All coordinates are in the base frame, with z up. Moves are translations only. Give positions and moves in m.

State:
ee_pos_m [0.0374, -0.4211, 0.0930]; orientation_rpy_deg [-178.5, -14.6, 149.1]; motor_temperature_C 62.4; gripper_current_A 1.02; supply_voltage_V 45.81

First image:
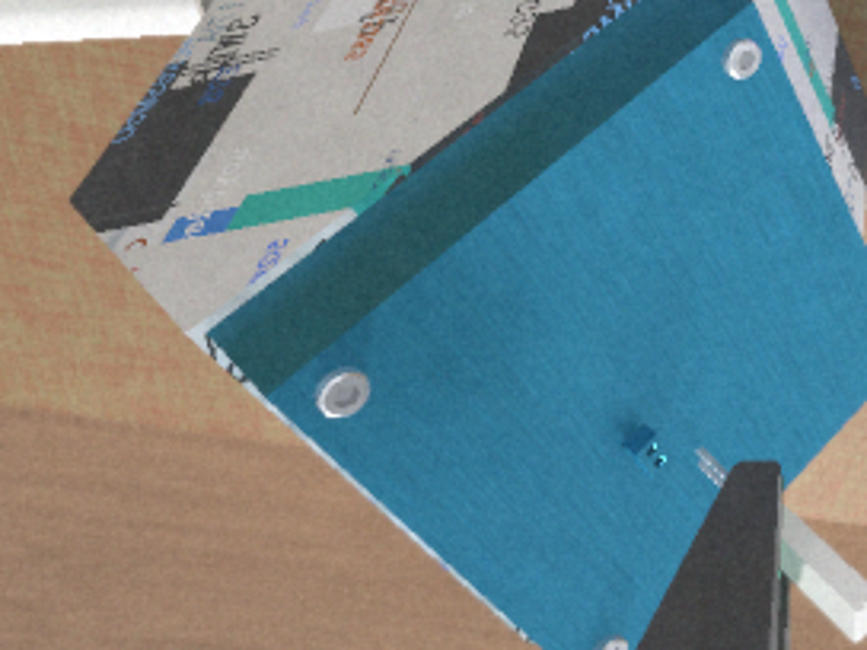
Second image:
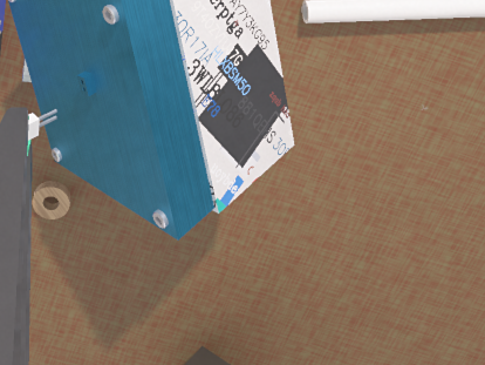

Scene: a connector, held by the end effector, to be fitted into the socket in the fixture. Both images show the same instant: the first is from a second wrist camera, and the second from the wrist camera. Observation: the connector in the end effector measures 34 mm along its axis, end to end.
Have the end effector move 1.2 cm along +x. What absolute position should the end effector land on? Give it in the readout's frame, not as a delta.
[0.0494, -0.4211, 0.0930]
